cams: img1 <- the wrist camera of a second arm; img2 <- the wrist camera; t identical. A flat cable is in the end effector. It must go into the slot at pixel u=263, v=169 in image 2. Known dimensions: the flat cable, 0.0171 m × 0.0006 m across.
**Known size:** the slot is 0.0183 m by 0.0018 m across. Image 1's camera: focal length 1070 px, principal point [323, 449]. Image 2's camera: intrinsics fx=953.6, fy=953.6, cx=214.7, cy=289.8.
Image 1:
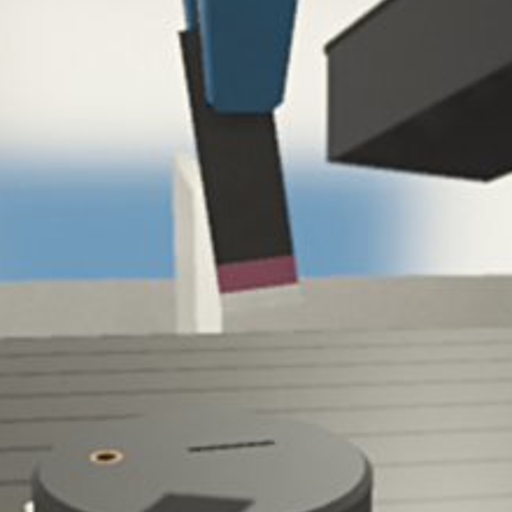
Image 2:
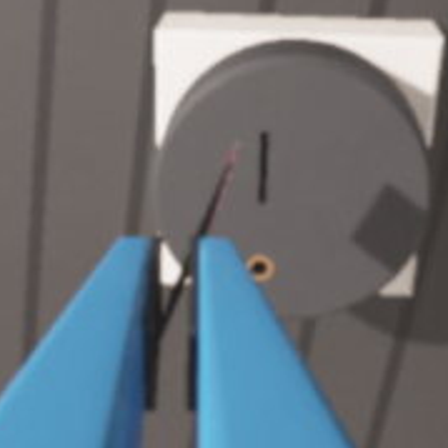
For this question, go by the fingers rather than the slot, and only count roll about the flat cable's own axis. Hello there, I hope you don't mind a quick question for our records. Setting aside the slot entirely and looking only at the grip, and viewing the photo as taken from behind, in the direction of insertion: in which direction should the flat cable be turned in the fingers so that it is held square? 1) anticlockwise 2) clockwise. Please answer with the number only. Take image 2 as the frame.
1
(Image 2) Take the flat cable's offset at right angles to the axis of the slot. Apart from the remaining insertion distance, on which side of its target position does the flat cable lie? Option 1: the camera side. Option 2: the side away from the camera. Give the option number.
1
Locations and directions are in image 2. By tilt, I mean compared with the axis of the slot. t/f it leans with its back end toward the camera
false
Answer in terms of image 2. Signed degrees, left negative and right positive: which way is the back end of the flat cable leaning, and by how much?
-7.3°
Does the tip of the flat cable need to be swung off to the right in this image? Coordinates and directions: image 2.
No.
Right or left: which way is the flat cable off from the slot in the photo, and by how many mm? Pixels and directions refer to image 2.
Left, 7.9 mm
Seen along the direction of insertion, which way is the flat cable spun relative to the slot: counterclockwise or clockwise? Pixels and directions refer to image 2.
It's spun clockwise.
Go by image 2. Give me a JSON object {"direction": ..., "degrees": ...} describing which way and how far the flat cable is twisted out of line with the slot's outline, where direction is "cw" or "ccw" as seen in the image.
{"direction": "cw", "degrees": 15.2}
